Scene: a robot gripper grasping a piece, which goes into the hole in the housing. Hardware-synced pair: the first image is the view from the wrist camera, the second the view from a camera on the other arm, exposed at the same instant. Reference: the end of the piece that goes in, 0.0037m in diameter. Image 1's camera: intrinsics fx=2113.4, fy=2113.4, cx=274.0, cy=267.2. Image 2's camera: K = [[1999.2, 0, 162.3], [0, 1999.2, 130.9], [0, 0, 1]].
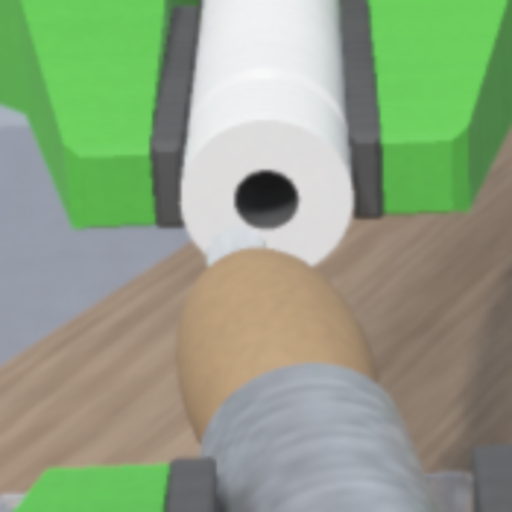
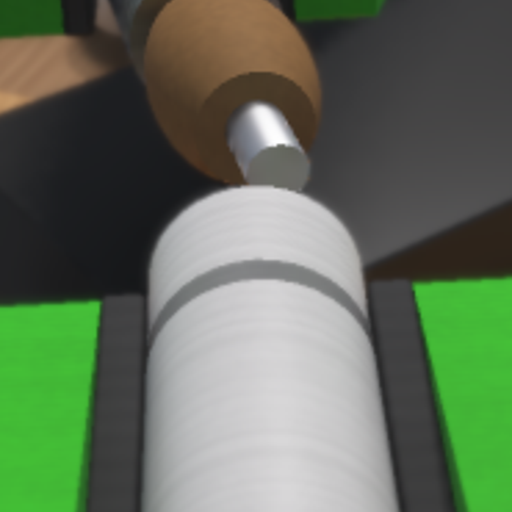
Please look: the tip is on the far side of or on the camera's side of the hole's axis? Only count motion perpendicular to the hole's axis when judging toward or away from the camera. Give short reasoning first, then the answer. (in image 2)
Image 2: tip at (278, 173), hole at (255, 280)
Image 1: tip at (236, 253), hole at (266, 199)
Let g be the gap along the axis, d the offset away from image 2's camera, and s the offset to the right in image 2
s ≈ 1.6 mm
In image 2 it looks 5.9 mm out along the axis: 0.5 g - 0.86 d + 0.01 s = 5.9
In image 1 it looks 3.2 mm out along the axis: 0.4 g + 0.91 d + 0.06 s = 3.2
Solving: g = 10.0 mm, d = -1.0 mm
Final answer: camera's side
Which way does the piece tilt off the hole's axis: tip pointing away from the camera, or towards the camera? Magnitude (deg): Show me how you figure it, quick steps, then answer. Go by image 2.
Tip at (278, 173)
20 mm back along its center line: (214, 49)
If it were straight, that would be at (265, 32)
The difference has a component of 11.4 px away from the camera
At about 14.21 px/mm, that's 11.4 / 14.21 = 0.8 mm
Its rear end leans asin(0.8 / 20) = 2° that way, so its tip points towards the camera
Final answer: towards, 2°
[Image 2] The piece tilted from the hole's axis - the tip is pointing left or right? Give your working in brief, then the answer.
Tip at (278, 173)
20 mm back along its center line: (214, 49)
If it were straight, that would be at (265, 32)
The difference has a component of 52.7 px left
At about 15.47 px/mm, that's 52.7 / 15.47 = 3.4 mm
Its rear end leans asin(3.4 / 20) = 10° that way, so its tip points right
Final answer: right
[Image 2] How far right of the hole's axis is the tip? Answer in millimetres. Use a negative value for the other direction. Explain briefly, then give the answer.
Tip at (278, 173), hole at (255, 280)
Gap along the axis ≈ 10.0 mm
Pushed straight in, it lands at (286, 262)
Its miss has a component of 32.1 px right
Scale that way ≈ 19.53 px/mm
Offset = 32.1 / 19.53 = 1.6 mm
Final answer: 1.6
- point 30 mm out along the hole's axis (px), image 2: (241, 48)
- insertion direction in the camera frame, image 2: [-0.01, 0.44, -0.90]
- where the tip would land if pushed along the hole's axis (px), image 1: (239, 186)
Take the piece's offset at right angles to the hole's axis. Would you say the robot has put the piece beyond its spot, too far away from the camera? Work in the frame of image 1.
No
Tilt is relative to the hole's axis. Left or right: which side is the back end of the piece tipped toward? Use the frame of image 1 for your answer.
Right
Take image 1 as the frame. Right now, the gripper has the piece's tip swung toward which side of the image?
Left
